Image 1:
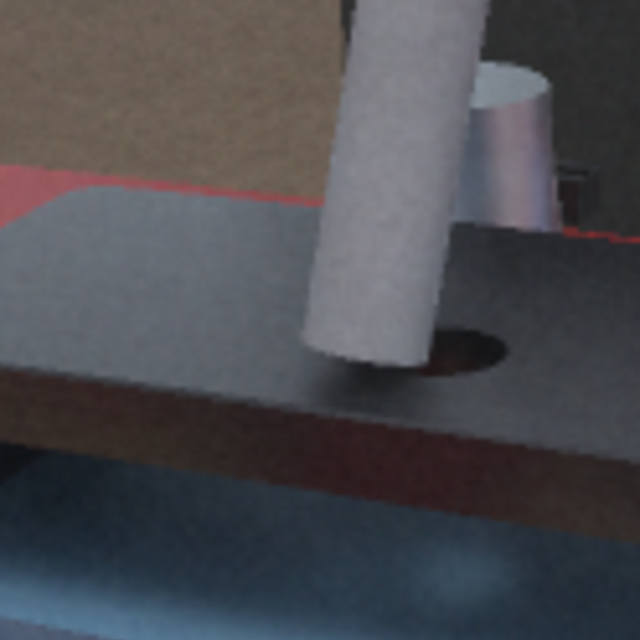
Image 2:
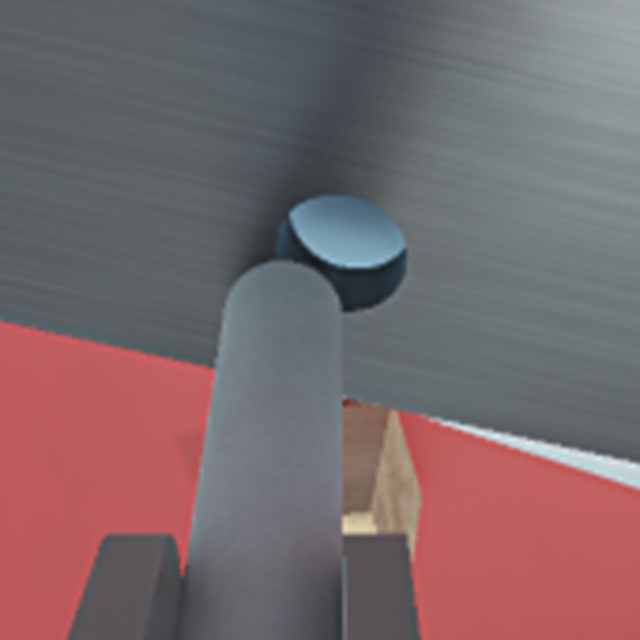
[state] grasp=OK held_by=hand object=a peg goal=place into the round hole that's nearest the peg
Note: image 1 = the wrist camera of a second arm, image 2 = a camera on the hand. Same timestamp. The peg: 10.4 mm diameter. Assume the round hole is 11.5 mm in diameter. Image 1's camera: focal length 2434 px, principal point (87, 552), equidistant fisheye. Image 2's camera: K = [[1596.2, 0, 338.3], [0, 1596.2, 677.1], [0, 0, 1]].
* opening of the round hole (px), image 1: (439, 351)
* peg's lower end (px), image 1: (364, 349)
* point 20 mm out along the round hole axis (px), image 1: (434, 119)
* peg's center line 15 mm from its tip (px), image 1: (395, 168)
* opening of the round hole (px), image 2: (341, 255)
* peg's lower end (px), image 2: (283, 318)
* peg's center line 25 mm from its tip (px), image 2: (273, 445)
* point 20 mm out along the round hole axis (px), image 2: (304, 396)
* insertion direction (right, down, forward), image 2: [0.15, -0.73, 0.67]
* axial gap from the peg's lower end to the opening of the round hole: 1.9 mm
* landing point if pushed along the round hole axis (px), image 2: (286, 306)
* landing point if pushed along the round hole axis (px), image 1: (365, 371)
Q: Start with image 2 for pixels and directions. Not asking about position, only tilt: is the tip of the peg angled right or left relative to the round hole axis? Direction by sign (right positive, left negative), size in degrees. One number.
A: -5
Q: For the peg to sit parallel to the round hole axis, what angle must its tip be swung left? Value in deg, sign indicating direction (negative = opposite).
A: -5
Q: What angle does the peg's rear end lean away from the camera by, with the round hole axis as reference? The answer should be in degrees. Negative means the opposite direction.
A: -14
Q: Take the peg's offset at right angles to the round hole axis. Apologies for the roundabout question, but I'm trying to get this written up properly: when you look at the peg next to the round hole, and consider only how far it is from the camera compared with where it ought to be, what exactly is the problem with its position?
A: It's too far from the camera
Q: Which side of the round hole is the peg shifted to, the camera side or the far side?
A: The far side, 6.7 mm.
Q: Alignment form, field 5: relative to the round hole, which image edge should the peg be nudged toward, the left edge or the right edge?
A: Right edge
